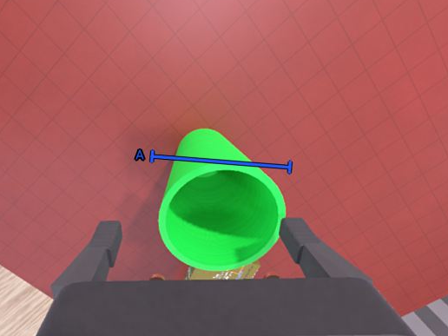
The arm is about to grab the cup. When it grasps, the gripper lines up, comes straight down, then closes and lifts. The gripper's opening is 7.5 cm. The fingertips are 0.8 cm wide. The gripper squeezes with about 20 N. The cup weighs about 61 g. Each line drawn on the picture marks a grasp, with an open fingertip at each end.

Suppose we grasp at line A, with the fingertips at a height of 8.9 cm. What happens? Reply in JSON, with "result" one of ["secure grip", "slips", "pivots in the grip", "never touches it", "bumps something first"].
{"result": "slips"}
